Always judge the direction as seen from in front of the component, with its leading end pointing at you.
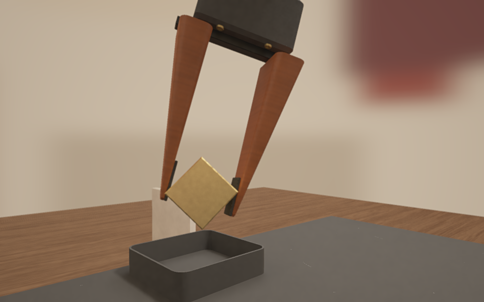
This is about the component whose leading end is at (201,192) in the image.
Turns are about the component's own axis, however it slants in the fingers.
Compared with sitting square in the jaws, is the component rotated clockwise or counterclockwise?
Clockwise
